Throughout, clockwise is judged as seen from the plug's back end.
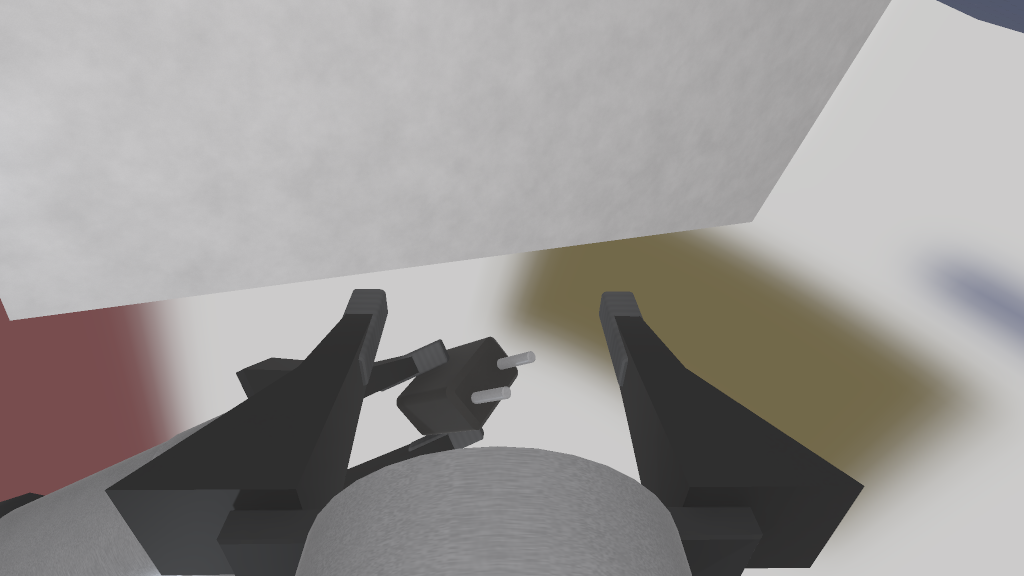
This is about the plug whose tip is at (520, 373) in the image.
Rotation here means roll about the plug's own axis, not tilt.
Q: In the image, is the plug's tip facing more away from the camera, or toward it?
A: Toward
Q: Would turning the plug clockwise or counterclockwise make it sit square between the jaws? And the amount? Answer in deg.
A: Counterclockwise, 17°
